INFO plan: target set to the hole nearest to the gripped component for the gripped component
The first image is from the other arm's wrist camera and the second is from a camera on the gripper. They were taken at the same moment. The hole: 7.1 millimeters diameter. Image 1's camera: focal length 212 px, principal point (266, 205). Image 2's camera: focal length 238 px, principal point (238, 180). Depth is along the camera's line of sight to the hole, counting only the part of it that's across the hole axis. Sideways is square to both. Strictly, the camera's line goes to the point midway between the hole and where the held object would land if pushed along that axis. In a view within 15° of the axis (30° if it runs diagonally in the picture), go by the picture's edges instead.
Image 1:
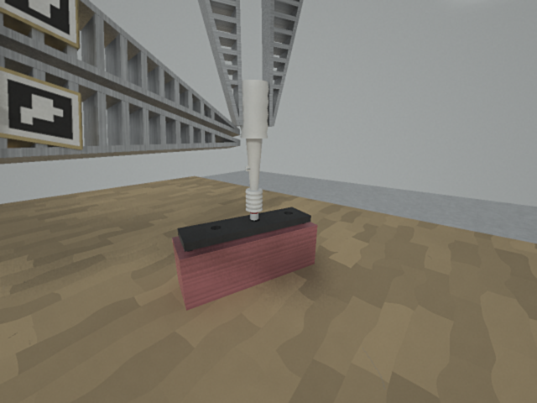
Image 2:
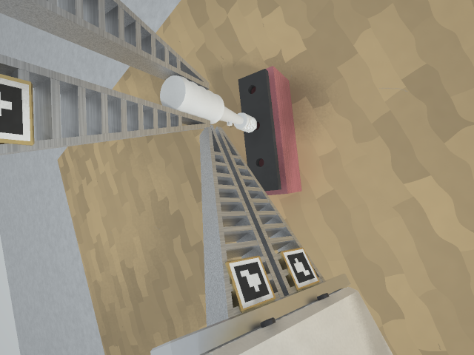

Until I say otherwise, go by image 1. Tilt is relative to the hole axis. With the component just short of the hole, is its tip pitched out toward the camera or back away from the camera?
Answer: Back away from the camera
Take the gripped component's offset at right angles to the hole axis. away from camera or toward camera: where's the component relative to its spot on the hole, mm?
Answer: away from camera, 2 mm
